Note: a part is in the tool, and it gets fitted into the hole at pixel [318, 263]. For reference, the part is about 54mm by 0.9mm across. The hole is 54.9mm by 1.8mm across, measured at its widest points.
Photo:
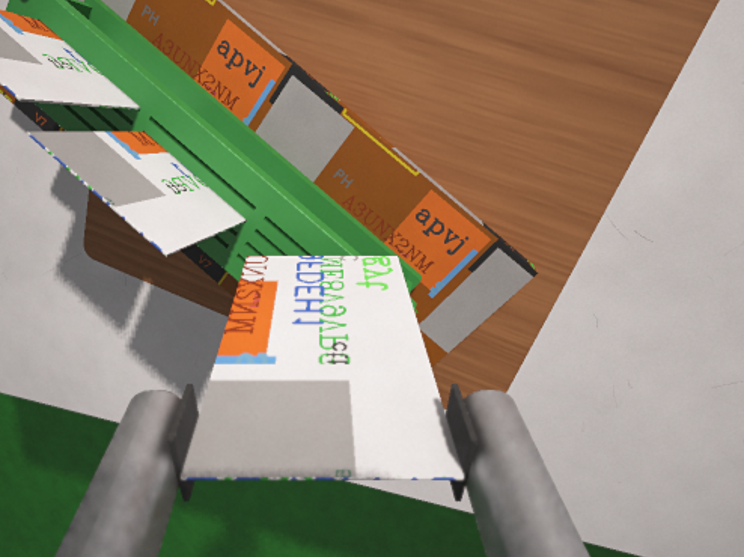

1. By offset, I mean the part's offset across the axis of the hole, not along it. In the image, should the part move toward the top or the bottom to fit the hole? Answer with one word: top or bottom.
bottom
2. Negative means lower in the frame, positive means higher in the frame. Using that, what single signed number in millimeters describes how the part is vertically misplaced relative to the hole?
+5.8 mm
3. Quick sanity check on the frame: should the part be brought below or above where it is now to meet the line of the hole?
Below
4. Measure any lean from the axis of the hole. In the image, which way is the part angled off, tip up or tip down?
Tip up
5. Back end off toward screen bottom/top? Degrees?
Toward screen bottom, 14°
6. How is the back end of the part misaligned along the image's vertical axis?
Tilted down
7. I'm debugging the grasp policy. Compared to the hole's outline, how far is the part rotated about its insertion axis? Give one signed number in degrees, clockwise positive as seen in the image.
-36°
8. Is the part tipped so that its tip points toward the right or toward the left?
Its tip points toward the left.
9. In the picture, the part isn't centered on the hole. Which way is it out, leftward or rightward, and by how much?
Rightward, 4.2 mm
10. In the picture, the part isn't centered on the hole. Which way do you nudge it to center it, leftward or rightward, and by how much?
Leftward, 4.2 mm
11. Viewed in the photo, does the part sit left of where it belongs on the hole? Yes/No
No
